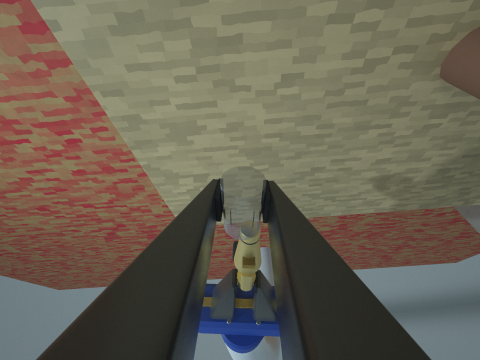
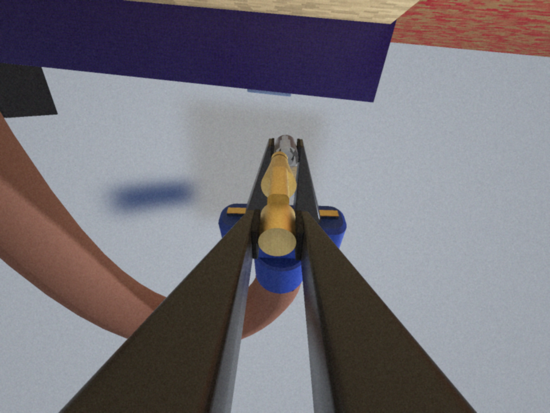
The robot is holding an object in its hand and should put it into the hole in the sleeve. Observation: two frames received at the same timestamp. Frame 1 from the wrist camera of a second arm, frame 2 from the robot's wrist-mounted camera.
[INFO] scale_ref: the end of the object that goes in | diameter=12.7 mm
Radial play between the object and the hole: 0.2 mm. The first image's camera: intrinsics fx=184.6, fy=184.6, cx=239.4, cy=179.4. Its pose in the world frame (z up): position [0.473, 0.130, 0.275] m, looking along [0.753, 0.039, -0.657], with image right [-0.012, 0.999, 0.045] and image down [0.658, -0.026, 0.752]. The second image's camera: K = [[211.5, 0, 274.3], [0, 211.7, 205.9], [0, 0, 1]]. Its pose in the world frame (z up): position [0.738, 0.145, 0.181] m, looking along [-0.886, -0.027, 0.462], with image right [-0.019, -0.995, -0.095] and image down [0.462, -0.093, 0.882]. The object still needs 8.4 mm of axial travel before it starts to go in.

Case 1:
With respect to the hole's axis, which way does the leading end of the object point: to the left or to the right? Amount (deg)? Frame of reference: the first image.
0°
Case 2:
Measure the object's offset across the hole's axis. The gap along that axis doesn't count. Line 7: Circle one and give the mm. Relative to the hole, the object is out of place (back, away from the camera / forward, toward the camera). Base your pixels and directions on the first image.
Back, away from the camera, 2.7 mm
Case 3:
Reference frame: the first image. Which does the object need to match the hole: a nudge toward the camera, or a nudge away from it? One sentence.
It needs a nudge toward the camera.
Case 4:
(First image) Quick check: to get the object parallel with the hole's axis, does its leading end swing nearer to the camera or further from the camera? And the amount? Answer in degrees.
0°
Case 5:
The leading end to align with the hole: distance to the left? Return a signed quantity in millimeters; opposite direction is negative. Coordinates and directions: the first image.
5.1
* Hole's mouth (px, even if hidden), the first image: (241, 223)
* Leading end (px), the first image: (250, 228)
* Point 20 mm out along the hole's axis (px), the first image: (241, 241)
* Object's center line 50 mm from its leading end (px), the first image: (247, 263)
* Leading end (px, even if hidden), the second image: (279, 159)
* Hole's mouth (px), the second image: (285, 158)
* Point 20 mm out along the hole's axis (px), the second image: (286, 168)
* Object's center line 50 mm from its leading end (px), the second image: (278, 190)
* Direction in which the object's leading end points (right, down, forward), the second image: [0.03, -0.55, 0.84]
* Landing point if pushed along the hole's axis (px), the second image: (279, 155)
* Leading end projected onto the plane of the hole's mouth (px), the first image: (251, 220)
